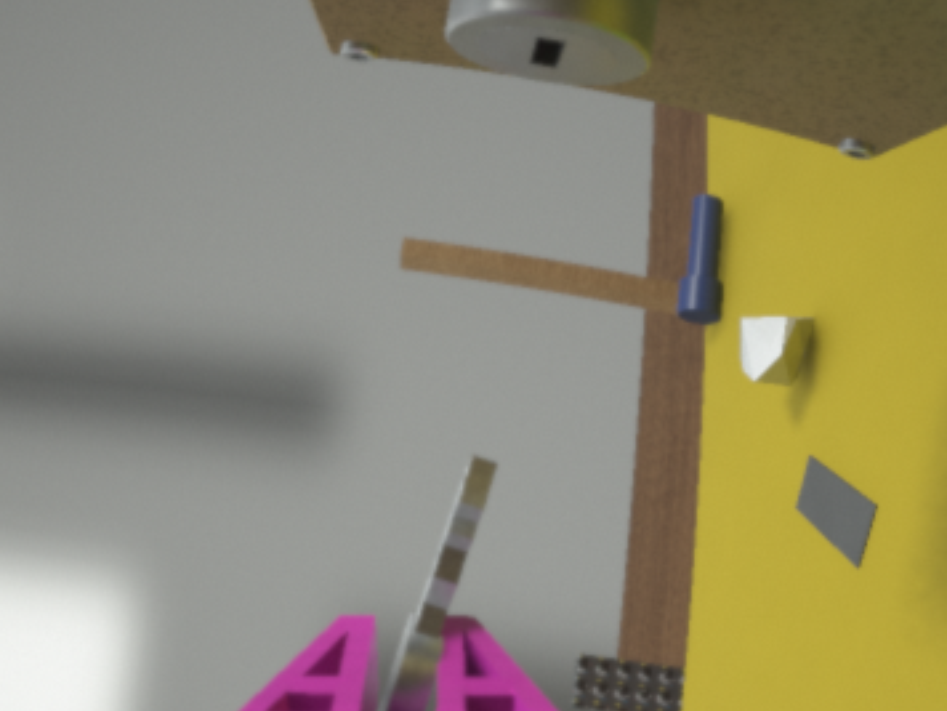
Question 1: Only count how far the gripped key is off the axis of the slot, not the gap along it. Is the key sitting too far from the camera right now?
Yes
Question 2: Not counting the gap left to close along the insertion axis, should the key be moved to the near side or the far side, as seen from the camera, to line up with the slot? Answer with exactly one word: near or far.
near
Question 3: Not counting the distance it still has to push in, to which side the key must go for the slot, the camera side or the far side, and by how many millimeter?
To the camera side, 2.1 mm.
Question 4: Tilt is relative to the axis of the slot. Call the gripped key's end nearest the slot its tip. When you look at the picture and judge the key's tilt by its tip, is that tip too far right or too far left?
The tip is too far right.
